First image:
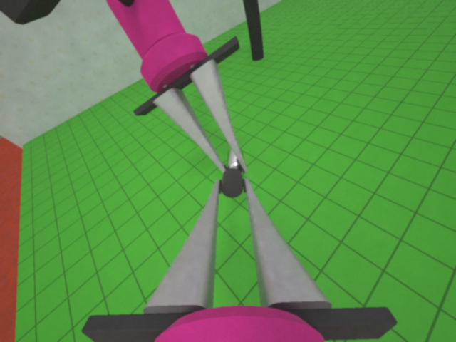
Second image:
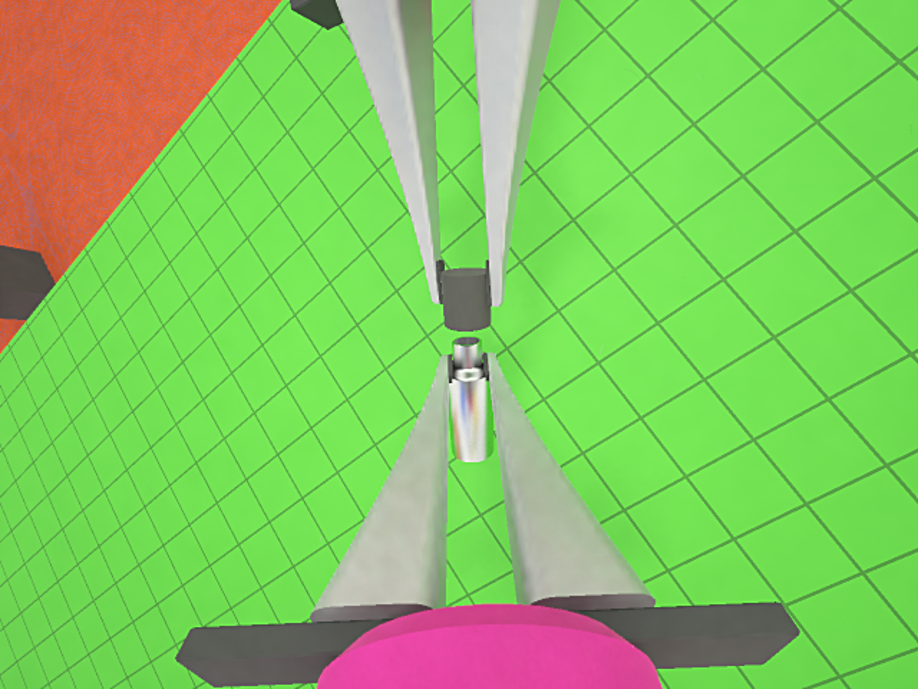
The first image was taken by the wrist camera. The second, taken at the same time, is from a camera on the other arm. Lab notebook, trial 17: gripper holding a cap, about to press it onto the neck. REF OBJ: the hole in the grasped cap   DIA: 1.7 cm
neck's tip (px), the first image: (236, 176)
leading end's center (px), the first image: (232, 176)
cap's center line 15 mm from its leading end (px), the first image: (232, 184)
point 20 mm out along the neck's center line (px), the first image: (237, 186)
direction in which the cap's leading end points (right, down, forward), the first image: [0.03, -0.50, 0.87]
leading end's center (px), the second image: (467, 324)
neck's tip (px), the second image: (466, 340)
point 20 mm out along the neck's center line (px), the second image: (464, 301)
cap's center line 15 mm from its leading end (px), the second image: (466, 291)
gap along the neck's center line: 11.4 mm
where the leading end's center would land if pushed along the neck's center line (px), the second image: (468, 347)
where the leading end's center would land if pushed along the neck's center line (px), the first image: (232, 171)
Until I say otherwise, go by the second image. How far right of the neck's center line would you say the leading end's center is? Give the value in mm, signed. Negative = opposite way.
0.8
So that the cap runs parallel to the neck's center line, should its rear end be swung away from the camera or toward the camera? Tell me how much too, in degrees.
2 degrees away
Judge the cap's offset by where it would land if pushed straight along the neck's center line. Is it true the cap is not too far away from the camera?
Yes
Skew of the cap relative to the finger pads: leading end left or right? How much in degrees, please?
2 degrees left
